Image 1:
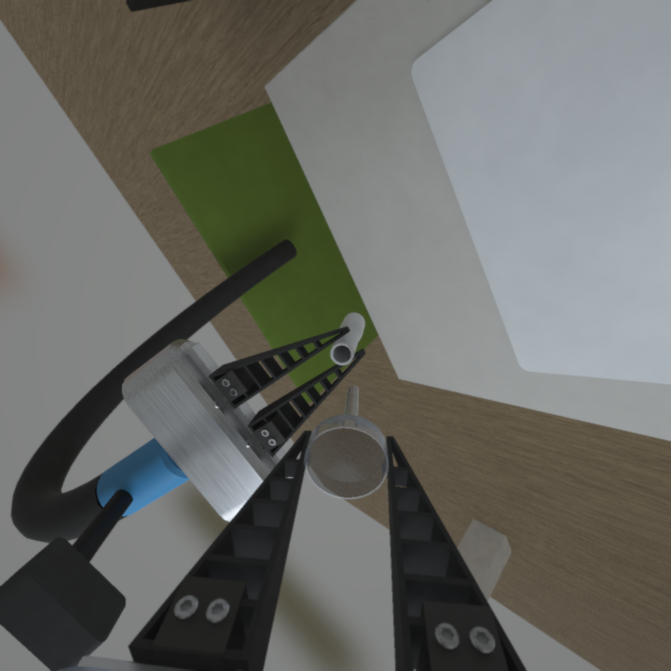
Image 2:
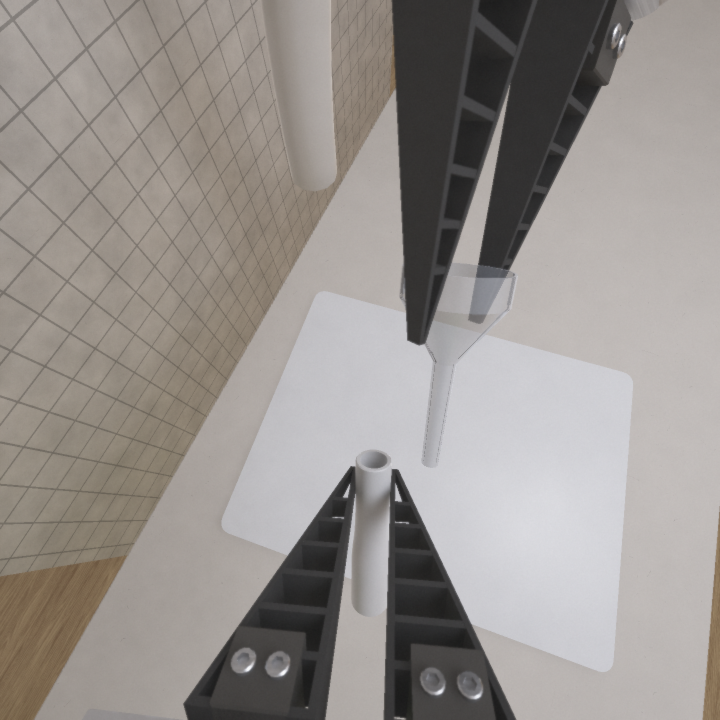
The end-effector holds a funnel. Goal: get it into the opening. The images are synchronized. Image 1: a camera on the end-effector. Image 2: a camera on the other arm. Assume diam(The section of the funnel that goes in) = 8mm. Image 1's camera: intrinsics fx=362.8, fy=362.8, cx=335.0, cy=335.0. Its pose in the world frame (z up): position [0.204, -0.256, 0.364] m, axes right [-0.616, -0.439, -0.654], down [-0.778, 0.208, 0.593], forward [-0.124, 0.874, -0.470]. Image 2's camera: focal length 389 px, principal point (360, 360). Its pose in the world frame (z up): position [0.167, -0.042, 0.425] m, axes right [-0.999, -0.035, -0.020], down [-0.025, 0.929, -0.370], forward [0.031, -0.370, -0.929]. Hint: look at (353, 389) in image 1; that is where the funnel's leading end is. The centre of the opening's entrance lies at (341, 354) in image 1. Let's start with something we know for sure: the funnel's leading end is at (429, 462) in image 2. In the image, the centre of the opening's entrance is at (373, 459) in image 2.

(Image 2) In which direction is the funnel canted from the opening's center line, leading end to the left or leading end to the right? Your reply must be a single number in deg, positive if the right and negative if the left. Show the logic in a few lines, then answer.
Leading end at (429, 462)
50 mm back along its center line: (448, 336)
If it were straight, that would be at (441, 337)
The difference has a component of 6.8 px to the right
At about 3.07 px/mm, that's 6.8 / 3.07 = 2.2 mm
Its back end leans asin(2.2 / 50) = 3° that way, so its leading end points to the left
=> -3
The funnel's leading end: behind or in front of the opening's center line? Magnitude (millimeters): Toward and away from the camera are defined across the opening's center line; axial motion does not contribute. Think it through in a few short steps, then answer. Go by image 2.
Image 2: leading end at (429, 462), opening at (373, 459)
Image 1: leading end at (353, 389), opening at (341, 354)
Let g be the gap along the axis, d the offset away from image 2's camera, and s the offset to the right in image 2
s ≈ 21.7 mm
In image 2 it looks -0.2 mm out along the axis: 0.8 g + 0.6 d - 0.05 s = -0.2
In image 1 it looks 17.6 mm out along the axis: 0.34 g - 0.75 d + 0.57 s = 17.6
Solving: g = 4.7 mm, d = -4.8 mm
=> In front, 4.8 mm
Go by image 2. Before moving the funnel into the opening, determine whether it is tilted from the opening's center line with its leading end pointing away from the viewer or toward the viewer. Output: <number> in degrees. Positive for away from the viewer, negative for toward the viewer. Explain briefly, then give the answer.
Leading end at (429, 462)
50 mm back along its center line: (448, 336)
If it were straight, that would be at (441, 337)
The difference has a component of 1.6 px away from the viewer
At about 1.0 px/mm, that's 1.6 / 1.0 = 1.6 mm
Its back end leans asin(1.6 / 50) = 2° that way, so its leading end points toward the viewer
=> -2
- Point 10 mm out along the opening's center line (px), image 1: (339, 359)
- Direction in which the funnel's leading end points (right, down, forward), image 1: [0.09, -0.28, 0.95]
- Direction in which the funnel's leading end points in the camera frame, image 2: [-0.06, 0.93, 0.36]
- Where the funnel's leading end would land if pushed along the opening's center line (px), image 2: (428, 472)
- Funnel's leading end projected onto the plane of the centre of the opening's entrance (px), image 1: (354, 386)
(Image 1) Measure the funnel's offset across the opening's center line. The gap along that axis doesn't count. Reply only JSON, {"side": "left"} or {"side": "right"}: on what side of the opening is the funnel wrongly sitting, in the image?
{"side": "right"}
